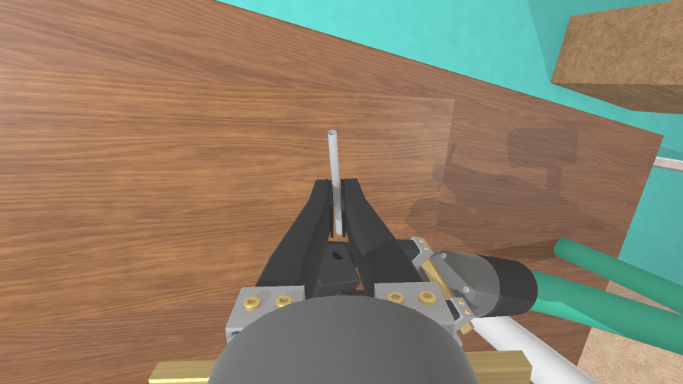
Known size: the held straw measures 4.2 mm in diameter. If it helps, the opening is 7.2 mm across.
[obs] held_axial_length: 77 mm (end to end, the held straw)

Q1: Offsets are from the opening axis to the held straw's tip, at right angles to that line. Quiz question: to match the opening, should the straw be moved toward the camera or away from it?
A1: Toward it
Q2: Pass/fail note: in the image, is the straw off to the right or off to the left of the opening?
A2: Off to the left
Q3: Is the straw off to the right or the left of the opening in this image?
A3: The left
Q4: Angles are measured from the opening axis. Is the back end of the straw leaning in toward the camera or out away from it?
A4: toward
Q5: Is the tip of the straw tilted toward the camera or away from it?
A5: away
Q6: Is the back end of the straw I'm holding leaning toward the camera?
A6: Yes.
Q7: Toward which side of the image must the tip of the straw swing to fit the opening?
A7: Left
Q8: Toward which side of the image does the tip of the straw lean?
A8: Right
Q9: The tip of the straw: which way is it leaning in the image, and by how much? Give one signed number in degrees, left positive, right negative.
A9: -17°
